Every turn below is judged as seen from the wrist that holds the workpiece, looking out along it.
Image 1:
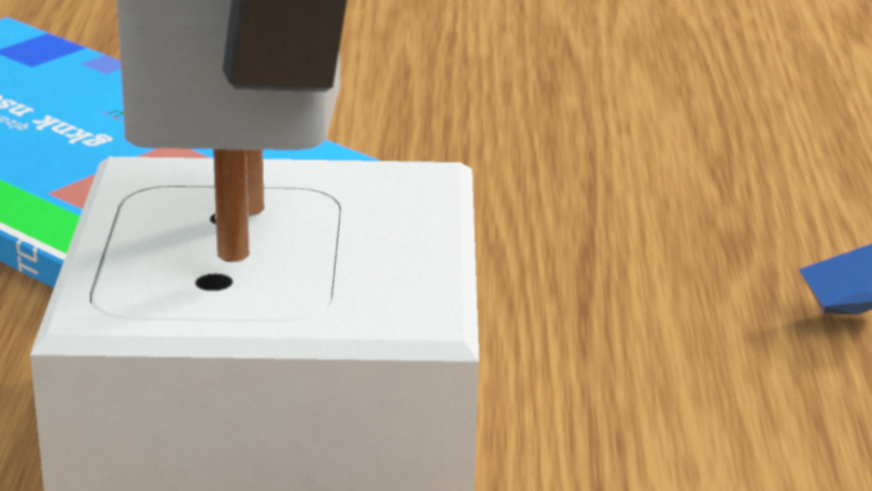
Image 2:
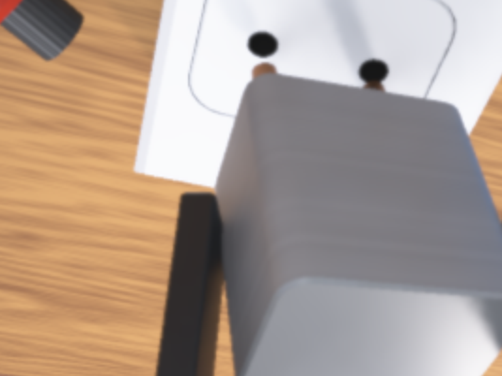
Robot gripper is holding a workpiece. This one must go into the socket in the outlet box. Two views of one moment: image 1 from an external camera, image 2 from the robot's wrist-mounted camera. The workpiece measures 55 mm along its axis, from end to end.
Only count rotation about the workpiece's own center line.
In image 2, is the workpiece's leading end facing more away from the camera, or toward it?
Away
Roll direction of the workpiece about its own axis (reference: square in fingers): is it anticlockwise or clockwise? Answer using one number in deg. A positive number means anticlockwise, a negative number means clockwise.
-19.7
